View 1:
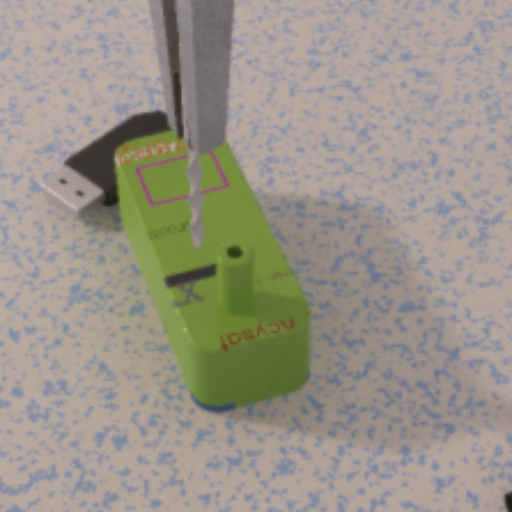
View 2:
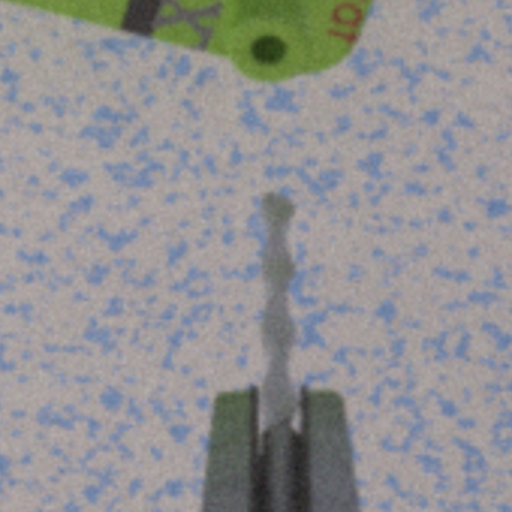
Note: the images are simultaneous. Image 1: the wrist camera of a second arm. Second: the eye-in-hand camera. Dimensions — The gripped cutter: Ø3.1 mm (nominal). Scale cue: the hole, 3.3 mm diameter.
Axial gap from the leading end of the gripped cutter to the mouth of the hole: 9.2 mm
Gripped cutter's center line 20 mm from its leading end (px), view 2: [279, 363]
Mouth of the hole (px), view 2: [269, 51]
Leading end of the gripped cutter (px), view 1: [197, 242]

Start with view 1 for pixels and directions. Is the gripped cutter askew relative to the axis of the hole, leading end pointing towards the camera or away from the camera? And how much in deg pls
0°
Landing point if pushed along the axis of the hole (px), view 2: [277, 135]
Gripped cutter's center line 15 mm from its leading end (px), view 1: [194, 186]
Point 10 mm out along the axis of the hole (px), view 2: [269, 119]
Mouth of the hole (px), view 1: [235, 251]
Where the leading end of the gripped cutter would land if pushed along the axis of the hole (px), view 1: [199, 274]
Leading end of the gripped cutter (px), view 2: [278, 200]

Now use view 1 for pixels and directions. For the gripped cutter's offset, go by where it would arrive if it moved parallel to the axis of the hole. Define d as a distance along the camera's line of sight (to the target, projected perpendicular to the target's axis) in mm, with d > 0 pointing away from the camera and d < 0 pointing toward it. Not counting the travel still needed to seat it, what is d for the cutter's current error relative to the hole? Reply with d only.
-5.8

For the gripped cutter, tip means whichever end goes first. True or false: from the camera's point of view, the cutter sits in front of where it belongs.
True

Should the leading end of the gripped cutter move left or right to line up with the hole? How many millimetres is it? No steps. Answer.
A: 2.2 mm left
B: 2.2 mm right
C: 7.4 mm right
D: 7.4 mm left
C

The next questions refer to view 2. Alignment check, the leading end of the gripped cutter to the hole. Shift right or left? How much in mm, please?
0.7 mm left

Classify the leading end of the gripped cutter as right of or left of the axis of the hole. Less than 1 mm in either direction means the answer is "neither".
neither
